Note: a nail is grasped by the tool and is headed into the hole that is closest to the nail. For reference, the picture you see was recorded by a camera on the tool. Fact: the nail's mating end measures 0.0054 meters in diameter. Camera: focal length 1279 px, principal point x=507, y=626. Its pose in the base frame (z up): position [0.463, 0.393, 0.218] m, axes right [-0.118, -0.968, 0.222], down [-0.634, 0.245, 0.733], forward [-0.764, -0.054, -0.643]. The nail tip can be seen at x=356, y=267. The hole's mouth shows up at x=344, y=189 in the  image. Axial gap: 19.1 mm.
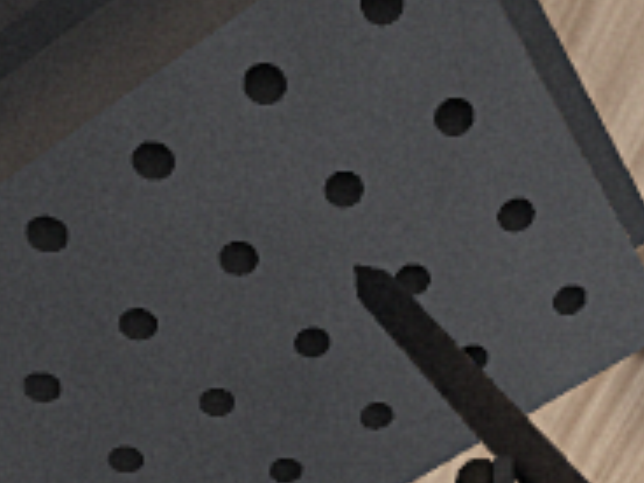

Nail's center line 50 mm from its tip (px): x=503, y=429
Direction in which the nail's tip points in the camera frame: [-0.40, -0.55, 0.73]
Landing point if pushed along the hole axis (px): x=337, y=194
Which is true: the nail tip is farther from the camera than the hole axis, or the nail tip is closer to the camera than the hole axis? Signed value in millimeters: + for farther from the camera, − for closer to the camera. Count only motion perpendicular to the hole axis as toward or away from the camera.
+0.5
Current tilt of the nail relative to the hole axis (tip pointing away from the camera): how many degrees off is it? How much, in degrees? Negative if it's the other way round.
+9.5
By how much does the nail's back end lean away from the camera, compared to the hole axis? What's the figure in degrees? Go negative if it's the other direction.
-9.5
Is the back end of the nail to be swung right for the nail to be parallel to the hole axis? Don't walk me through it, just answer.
No
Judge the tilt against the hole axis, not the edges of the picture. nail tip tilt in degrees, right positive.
-12.4
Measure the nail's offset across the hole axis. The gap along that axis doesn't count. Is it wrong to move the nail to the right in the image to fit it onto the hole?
No
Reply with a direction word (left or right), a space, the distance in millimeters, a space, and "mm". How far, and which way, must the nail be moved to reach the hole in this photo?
right 1.1 mm
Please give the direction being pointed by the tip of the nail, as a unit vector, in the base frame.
[-0.17, 0.21, -0.96]
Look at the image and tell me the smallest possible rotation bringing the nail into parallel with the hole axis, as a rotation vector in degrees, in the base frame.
[-12, -10, 0]
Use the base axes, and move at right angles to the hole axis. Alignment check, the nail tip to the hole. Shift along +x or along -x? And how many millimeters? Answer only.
+x, 0.5 mm
